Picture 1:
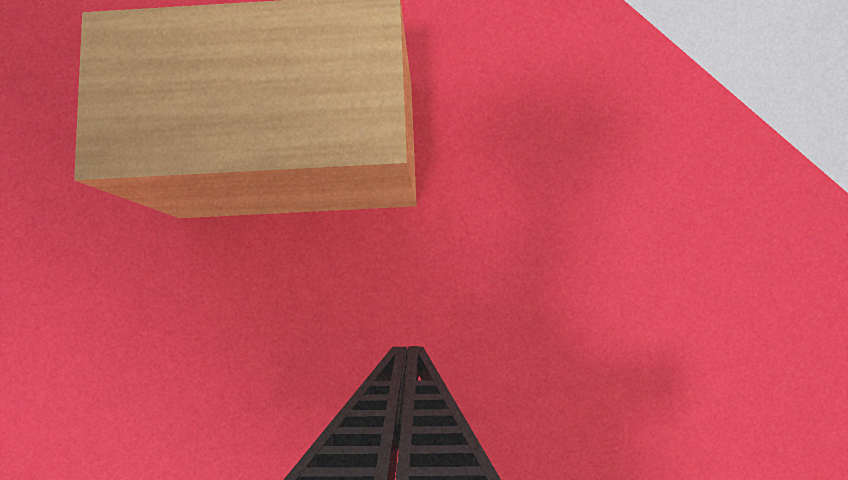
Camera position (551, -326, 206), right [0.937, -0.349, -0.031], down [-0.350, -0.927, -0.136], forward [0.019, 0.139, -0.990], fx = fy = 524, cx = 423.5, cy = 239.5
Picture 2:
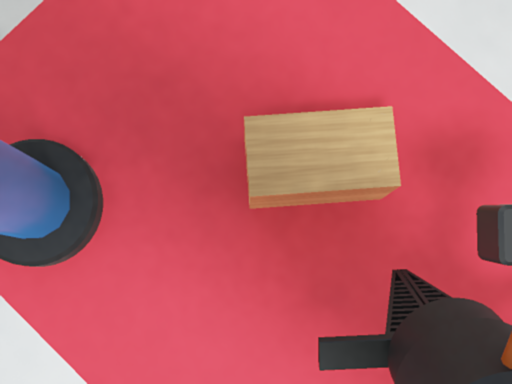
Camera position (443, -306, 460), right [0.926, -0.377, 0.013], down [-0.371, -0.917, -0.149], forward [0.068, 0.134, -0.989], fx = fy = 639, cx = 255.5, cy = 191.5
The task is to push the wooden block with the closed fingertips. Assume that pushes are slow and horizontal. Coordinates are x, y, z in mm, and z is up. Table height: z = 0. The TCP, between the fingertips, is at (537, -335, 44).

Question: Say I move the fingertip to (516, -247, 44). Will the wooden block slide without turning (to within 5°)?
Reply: Yes
